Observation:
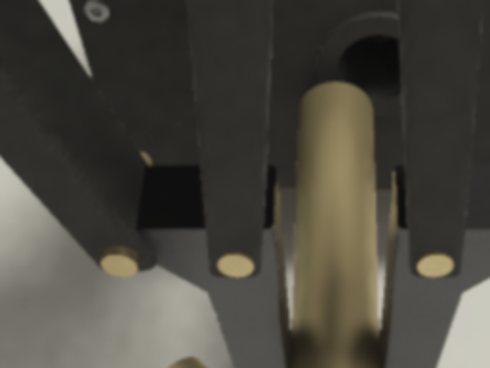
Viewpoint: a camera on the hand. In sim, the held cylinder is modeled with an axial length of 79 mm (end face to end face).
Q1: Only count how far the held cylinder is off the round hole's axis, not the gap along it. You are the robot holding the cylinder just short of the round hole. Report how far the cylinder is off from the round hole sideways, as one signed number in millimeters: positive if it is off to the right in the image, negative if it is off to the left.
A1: -8.8 mm
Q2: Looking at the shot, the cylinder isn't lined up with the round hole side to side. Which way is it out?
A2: Left
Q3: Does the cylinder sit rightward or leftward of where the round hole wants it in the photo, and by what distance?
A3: Leftward, 8.8 mm
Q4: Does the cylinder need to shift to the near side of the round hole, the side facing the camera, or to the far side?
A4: near
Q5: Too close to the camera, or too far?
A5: Too far.
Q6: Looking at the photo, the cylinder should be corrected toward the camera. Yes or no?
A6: Yes
